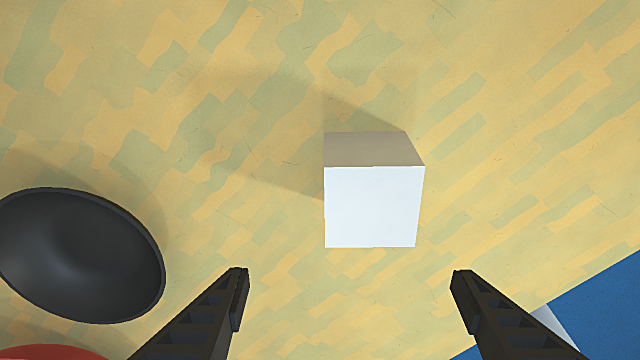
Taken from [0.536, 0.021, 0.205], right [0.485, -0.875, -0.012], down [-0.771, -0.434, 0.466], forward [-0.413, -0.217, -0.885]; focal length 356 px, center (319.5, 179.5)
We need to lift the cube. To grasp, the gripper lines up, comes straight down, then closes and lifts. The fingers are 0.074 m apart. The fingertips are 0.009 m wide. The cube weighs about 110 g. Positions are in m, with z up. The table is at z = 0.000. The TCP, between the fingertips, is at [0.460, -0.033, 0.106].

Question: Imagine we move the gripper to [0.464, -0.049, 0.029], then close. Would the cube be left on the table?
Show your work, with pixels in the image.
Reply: Open fingertips: [304, 187] and [435, 188]
Their height above the table: 0.029 m
Way in: clear.
The fingers overlap it by 0.020 m from their tips.
Width at the pads: 0.048 m
Once gripped, the pads press on it head-on.
Weight: about 110 g
Center of mass: [367, 186], 0.002 m horizontally from the middle of where it's gripped
The pads can hold that.
Answer: No.

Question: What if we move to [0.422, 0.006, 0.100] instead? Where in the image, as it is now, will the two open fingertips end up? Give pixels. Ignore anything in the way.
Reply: [125, 292] and [308, 294]

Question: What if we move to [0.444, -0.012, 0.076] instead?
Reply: [204, 235] and [369, 236]
